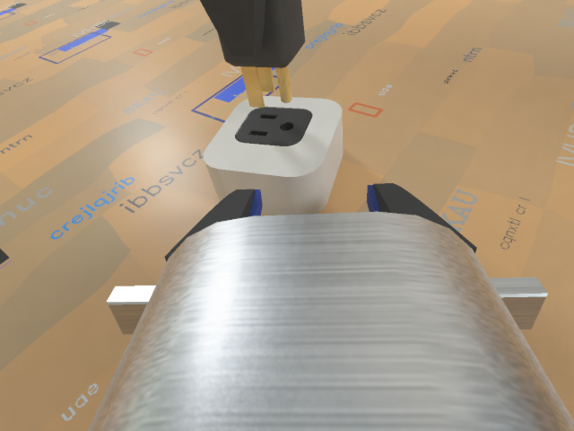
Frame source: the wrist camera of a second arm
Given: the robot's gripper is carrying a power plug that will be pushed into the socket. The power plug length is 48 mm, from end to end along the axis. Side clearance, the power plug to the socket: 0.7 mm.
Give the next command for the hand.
Shift the power plug 2 mm left and 4 mm towards the camera. Then guide it straight in.
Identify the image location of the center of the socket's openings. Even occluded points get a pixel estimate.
(274, 125)
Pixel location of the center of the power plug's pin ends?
(273, 99)
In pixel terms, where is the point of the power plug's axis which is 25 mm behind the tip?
(263, 40)
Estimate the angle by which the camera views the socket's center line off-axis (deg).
57°
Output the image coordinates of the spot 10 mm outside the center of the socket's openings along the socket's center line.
(270, 104)
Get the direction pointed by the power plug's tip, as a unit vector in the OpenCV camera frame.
[0.13, 0.67, 0.73]
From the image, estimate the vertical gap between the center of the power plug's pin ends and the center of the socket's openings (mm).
10 mm
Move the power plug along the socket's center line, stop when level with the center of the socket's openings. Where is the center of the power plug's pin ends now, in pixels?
(277, 119)
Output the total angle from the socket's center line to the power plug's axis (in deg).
0°
